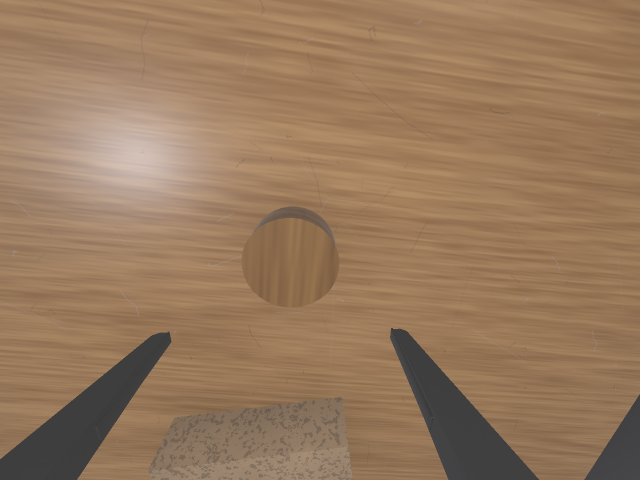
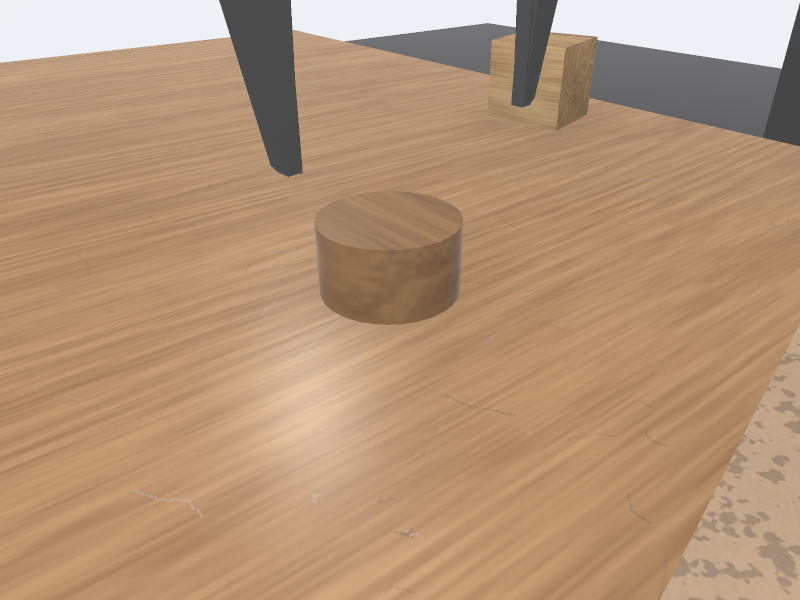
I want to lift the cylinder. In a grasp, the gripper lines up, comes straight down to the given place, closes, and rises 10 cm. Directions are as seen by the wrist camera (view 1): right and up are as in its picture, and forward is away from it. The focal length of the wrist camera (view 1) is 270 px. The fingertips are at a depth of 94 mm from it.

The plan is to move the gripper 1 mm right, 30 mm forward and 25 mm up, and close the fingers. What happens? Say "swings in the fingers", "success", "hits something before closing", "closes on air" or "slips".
success

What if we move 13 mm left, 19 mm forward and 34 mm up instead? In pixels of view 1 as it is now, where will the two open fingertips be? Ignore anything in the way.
(165, 238) and (348, 237)

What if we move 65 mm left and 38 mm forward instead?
(79, 308) and (238, 306)
